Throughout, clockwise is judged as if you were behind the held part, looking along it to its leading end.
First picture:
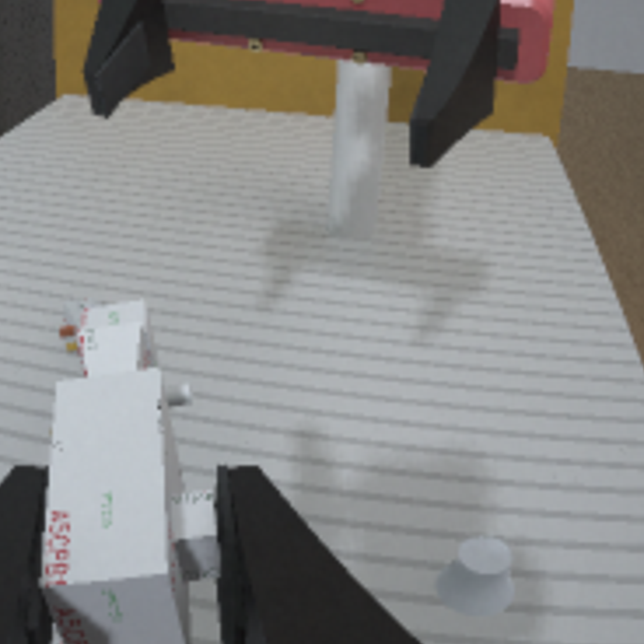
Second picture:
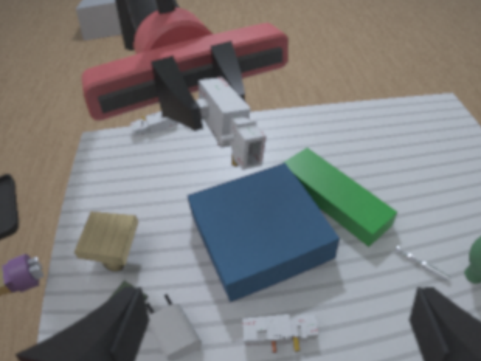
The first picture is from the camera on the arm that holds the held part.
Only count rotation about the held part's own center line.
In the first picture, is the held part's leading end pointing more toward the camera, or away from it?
away

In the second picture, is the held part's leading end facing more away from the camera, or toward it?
toward

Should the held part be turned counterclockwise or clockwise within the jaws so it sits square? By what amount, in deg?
10° clockwise
